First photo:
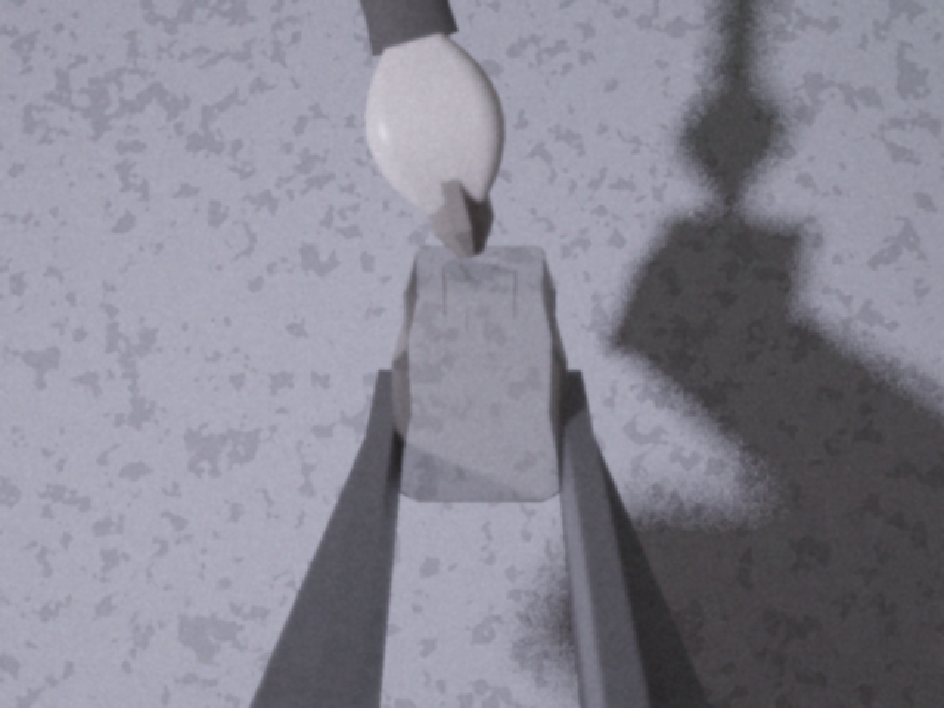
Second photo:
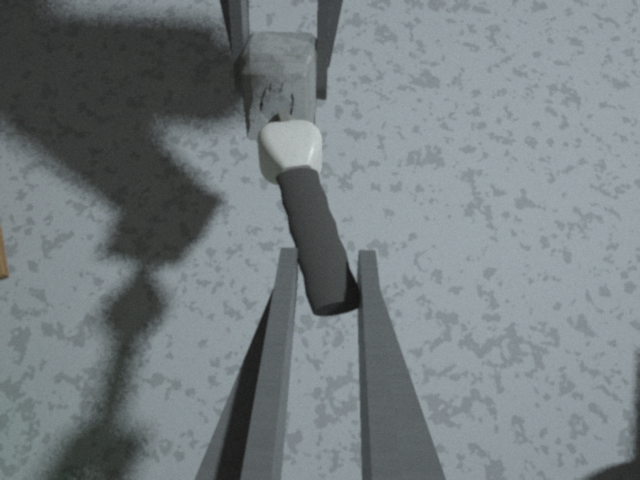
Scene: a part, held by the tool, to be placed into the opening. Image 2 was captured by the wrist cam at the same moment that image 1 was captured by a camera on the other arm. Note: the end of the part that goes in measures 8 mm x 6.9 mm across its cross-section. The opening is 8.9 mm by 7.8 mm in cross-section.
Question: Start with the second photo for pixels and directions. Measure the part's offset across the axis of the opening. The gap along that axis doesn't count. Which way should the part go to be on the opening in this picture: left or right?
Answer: left
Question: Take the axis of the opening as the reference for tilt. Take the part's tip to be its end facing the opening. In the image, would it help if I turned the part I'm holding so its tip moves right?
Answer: Yes
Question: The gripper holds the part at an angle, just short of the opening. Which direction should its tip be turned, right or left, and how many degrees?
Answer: Right, 15 degrees
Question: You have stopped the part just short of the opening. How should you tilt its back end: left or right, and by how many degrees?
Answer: Left, 15°
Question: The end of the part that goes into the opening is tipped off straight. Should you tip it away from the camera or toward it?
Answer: away
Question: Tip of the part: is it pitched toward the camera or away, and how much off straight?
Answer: Toward, 2°
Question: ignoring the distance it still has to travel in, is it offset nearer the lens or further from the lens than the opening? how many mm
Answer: further from the lens, 1.7 mm
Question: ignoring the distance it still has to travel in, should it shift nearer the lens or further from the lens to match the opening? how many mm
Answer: nearer the lens, 1.7 mm
